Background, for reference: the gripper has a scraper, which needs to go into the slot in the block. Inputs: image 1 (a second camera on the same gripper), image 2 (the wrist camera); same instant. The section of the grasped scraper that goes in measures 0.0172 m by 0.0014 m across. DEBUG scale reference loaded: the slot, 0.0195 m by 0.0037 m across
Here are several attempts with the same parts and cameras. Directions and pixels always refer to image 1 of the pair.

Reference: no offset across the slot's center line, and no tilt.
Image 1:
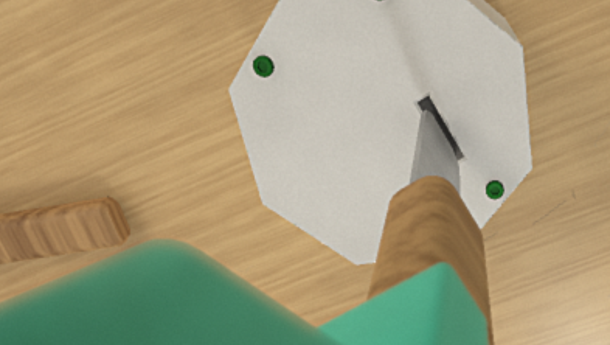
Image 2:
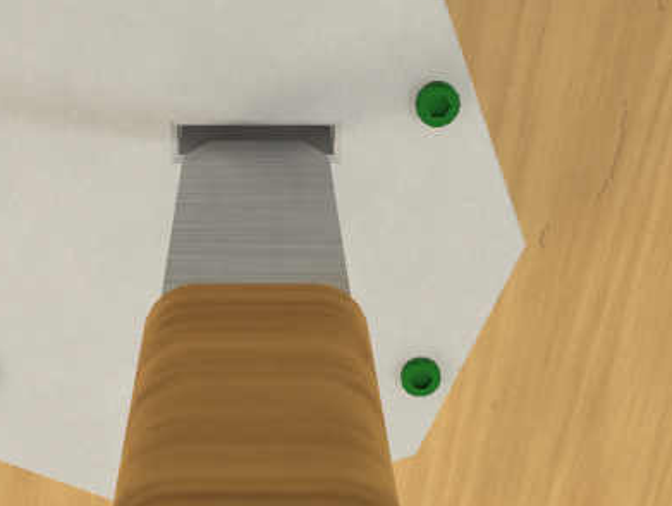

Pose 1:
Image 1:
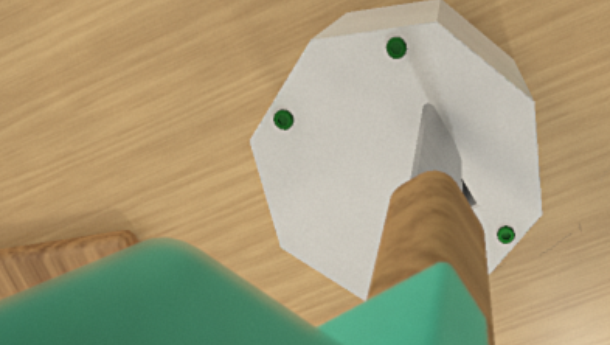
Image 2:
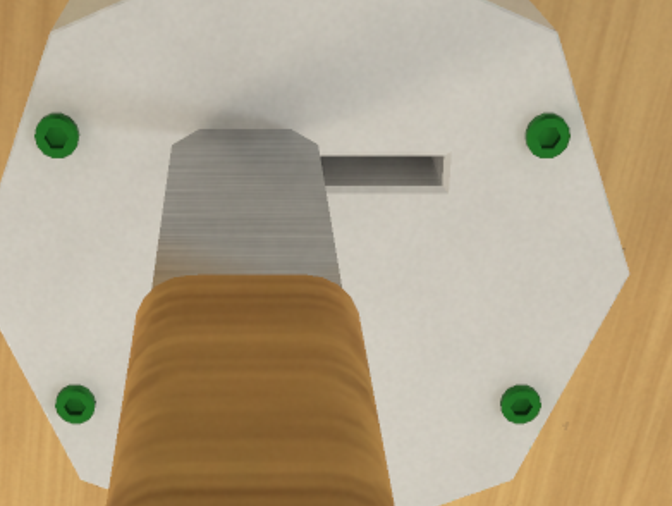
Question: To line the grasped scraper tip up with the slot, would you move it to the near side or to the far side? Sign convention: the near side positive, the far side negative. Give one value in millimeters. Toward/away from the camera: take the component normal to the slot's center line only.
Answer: -15.5

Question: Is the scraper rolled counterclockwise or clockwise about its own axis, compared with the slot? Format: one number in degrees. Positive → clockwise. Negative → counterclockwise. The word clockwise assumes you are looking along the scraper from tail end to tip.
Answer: 0
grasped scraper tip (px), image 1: [443, 124]
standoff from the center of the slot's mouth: 0.2 mm
